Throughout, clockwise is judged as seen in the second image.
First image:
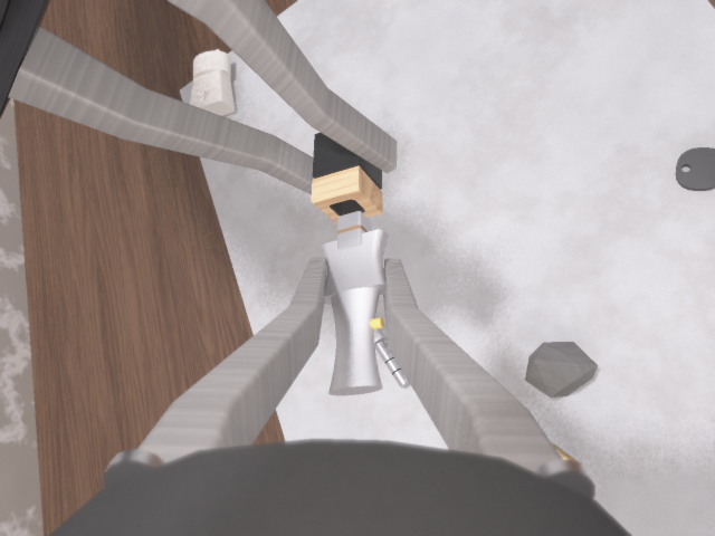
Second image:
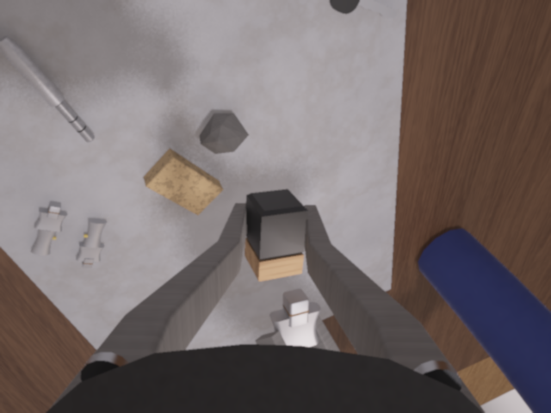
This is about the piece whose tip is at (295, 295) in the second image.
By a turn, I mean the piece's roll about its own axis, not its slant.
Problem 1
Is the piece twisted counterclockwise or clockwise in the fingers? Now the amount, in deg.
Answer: clockwise, 28 degrees
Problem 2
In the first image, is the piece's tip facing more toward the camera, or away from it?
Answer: away
